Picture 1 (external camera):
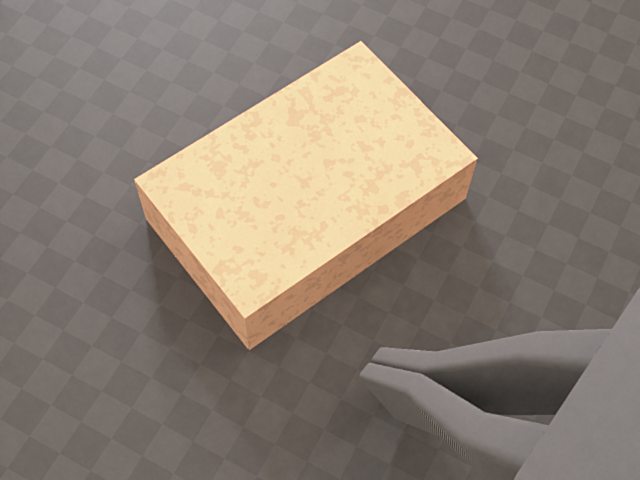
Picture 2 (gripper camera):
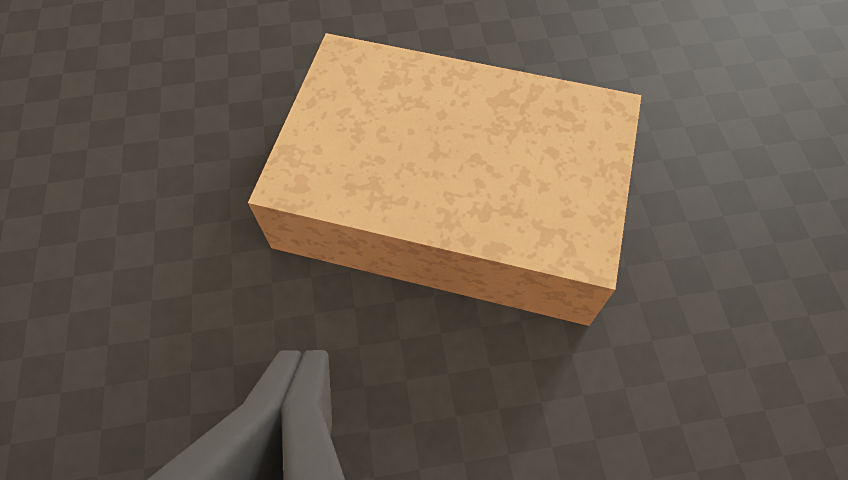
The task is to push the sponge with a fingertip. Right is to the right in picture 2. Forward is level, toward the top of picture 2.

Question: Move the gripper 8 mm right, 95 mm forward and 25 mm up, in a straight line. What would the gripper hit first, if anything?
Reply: The sponge
